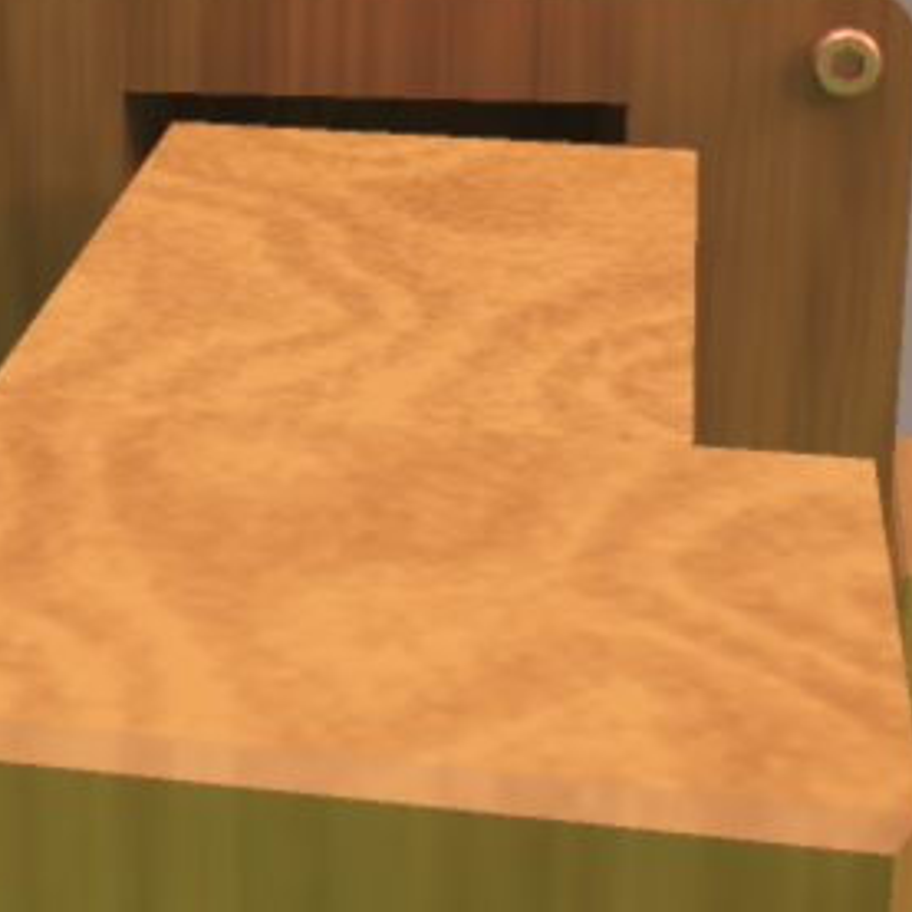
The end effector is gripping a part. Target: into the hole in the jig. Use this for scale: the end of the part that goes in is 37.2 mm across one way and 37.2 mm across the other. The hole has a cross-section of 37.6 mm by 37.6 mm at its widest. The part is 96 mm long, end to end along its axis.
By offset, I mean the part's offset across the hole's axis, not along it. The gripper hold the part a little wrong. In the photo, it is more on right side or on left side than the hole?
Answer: Right side

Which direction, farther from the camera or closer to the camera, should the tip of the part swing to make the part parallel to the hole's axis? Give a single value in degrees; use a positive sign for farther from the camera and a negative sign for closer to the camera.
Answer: 2

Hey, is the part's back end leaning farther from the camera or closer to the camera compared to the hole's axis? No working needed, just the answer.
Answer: farther
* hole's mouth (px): (369, 335)
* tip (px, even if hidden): (426, 373)
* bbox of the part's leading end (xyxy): [193, 134, 678, 610]
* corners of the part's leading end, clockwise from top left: (193, 134), (678, 161), (657, 610), (195, 569)
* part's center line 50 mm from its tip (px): (328, 727)

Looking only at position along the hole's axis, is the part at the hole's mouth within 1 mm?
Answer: no
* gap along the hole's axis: 7 mm
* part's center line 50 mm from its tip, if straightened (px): (423, 706)
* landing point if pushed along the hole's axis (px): (427, 340)
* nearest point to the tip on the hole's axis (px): (366, 369)
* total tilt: 6 deg
